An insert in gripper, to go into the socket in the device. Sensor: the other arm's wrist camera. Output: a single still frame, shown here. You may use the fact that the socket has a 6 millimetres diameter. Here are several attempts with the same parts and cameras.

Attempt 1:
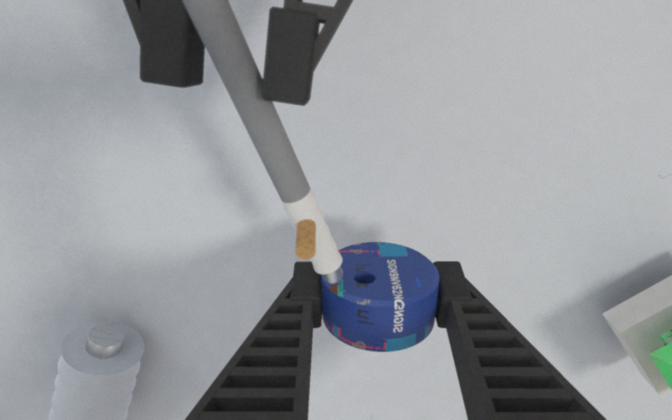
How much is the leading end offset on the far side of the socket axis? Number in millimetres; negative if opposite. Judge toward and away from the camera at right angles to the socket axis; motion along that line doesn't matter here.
-5.7
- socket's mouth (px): [364, 277]

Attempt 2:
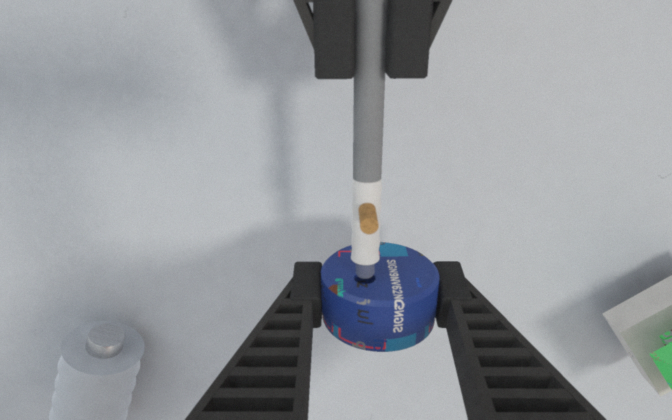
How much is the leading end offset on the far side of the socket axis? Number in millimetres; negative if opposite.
0.0
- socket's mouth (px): [364, 277]

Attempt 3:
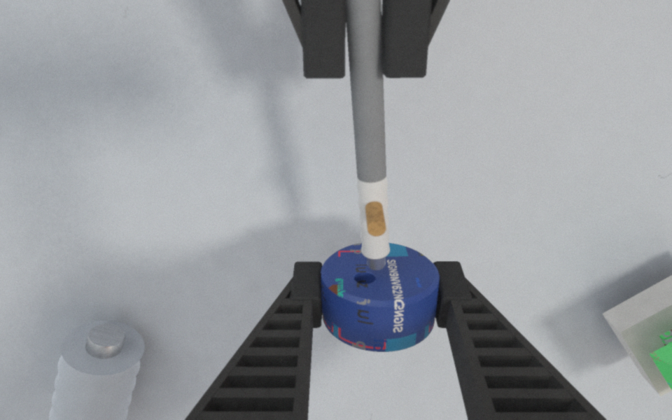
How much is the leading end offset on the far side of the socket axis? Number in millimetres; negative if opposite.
2.2
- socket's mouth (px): [364, 277]

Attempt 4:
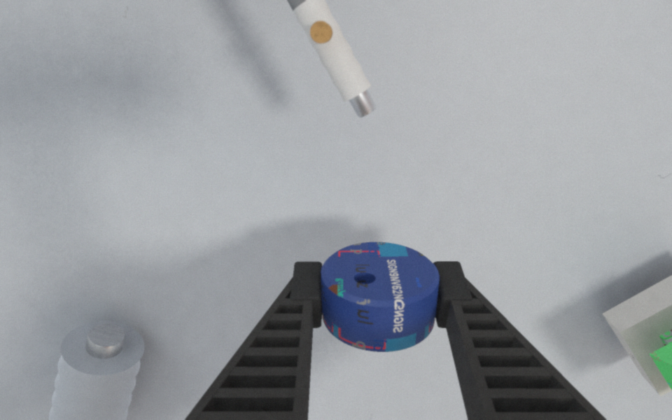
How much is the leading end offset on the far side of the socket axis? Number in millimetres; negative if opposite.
3.1
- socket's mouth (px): [364, 277]

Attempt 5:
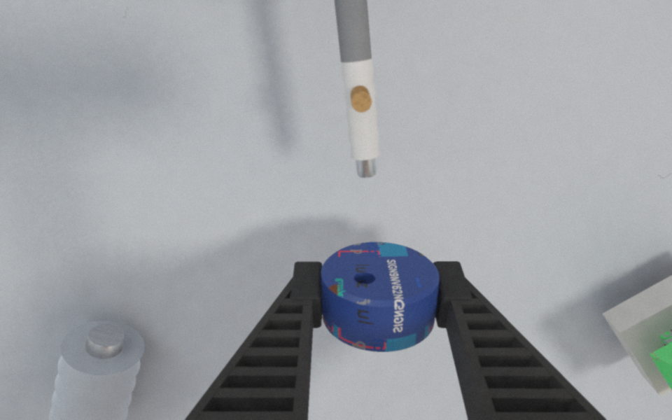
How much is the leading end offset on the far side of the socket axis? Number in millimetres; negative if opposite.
3.1
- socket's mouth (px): [364, 277]

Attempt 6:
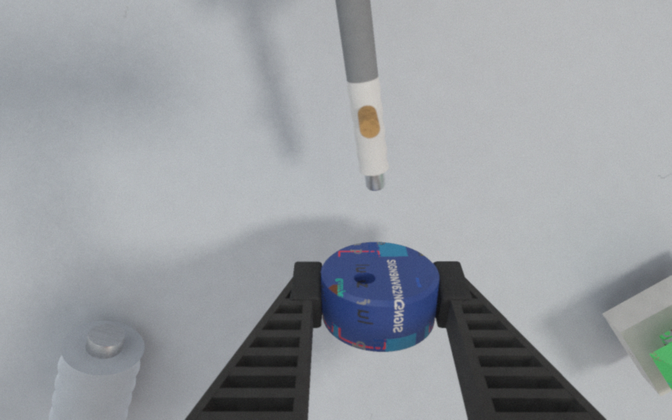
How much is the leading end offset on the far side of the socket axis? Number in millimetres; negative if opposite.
2.9
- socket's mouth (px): [364, 277]

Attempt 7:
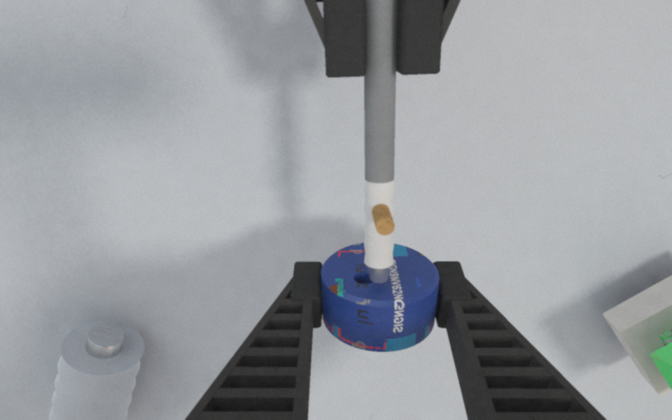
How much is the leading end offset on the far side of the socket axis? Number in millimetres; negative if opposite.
-3.0
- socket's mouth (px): [364, 277]
